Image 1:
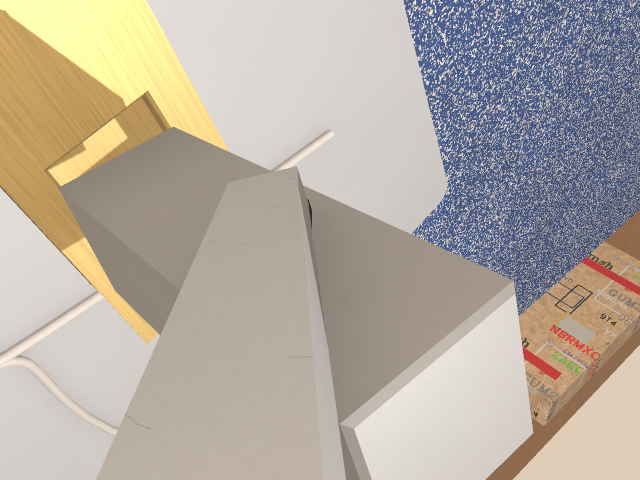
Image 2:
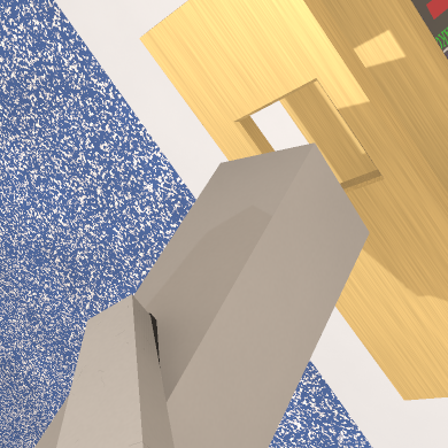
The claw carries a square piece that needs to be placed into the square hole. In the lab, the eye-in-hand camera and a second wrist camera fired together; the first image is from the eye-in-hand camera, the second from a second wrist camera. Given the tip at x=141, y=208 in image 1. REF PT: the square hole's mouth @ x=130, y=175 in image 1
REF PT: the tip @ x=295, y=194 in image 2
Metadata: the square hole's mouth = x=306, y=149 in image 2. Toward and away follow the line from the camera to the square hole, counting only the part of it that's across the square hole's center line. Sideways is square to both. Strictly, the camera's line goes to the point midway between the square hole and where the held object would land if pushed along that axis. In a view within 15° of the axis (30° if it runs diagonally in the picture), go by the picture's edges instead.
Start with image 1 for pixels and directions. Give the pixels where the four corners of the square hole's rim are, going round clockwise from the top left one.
x=48, y=170, x=147, y=95, x=199, y=179, x=114, y=250
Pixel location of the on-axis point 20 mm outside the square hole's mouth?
x=175, y=210
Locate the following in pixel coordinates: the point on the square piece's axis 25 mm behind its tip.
x=199, y=249
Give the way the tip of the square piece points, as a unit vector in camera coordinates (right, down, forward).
[-0.60, -0.32, 0.74]
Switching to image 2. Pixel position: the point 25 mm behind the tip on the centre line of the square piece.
x=248, y=278
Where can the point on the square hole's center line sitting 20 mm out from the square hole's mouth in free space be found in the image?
x=264, y=198
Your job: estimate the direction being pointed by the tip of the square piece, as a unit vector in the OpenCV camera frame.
[0.46, -0.72, 0.52]
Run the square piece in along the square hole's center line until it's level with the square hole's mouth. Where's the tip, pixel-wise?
x=328, y=153
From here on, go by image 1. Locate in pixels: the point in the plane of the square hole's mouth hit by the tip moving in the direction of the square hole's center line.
x=106, y=179
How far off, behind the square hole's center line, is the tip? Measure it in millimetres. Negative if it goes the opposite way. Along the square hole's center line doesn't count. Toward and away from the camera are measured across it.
-4
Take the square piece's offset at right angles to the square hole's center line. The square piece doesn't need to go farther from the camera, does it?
Yes, it does.
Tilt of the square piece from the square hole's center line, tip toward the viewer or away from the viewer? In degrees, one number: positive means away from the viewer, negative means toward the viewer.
8
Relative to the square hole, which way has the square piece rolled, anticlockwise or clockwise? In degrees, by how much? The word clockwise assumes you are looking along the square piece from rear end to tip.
11° clockwise
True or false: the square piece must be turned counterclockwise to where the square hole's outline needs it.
True
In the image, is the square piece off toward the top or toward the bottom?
Bottom
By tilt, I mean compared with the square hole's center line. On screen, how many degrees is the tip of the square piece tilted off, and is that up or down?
2°, down
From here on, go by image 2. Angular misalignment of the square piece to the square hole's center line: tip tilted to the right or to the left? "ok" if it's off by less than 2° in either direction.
Left
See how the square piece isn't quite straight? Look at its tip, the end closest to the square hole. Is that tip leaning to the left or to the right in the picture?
Left
